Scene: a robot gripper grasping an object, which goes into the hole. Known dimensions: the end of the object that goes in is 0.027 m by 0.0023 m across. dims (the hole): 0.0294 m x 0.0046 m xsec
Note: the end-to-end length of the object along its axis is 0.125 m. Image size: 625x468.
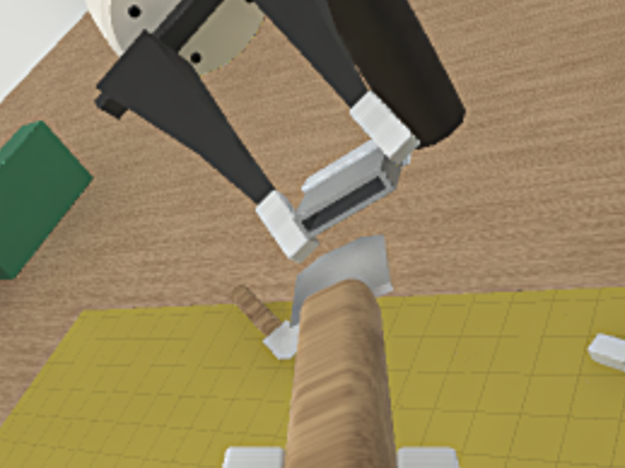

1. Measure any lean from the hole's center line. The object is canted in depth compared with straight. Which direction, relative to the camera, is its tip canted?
Away from the camera
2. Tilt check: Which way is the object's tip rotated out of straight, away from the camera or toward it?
The tip is rotated 7° away from the camera.
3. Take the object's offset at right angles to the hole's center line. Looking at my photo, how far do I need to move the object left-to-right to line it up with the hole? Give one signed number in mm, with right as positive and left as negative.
-4.1 mm
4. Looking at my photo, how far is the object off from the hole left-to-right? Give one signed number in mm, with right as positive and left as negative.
+4.1 mm
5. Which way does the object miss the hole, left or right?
right
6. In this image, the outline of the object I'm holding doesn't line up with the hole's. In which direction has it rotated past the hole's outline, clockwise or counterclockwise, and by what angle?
Clockwise, 7°.
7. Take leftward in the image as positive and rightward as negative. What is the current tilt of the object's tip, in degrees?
7°
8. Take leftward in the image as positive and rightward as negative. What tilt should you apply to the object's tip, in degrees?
-7°
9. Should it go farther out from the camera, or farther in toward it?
Farther in toward the camera, 3.6 mm.
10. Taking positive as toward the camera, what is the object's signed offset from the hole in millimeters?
-3.6 mm
